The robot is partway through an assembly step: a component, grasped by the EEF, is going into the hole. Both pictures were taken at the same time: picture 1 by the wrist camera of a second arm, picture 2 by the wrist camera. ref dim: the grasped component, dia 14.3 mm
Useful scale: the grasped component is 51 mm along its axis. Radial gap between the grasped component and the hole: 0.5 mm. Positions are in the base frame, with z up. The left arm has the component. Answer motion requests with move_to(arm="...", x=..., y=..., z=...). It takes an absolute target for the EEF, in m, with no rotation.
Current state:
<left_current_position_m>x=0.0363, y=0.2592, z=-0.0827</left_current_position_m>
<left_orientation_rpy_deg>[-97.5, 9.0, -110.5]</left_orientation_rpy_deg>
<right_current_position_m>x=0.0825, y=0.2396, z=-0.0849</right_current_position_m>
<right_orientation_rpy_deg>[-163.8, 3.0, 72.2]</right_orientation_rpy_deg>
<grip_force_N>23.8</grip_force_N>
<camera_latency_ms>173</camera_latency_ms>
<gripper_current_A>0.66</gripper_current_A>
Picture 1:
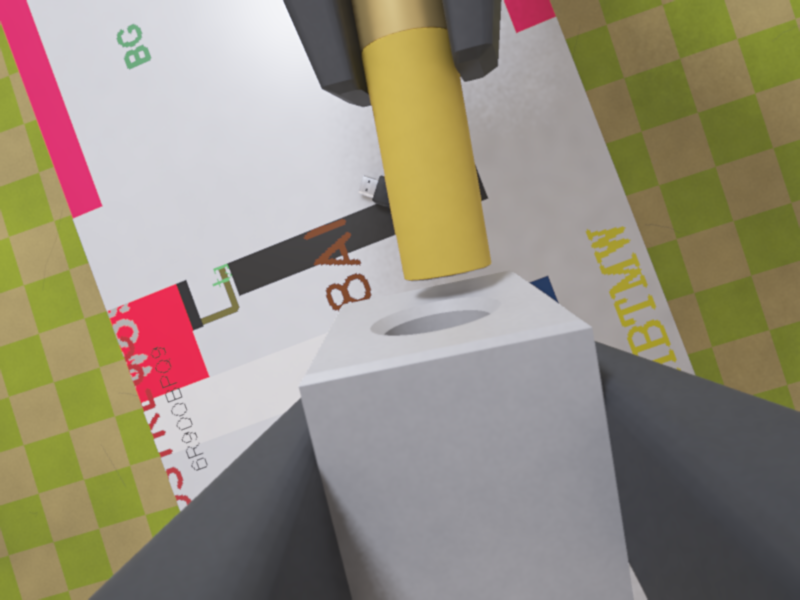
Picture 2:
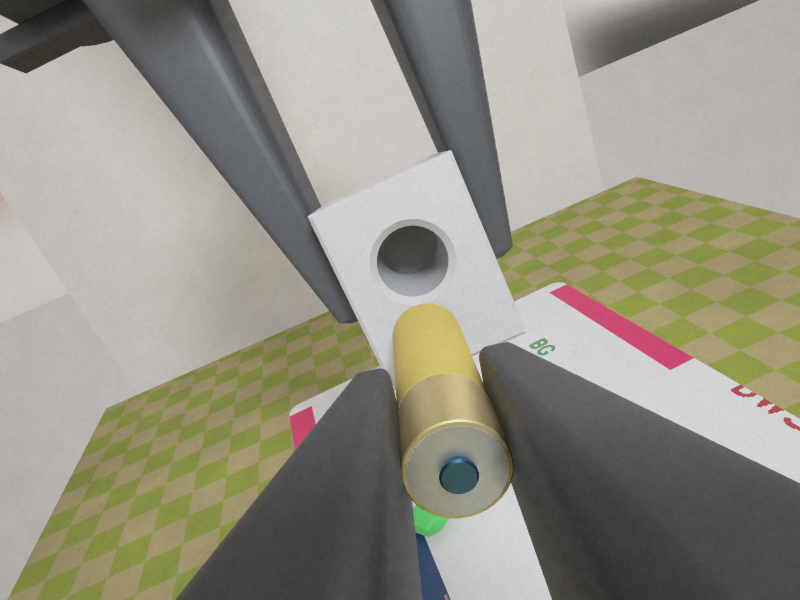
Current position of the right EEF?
x=0.0825, y=0.2396, z=-0.0849
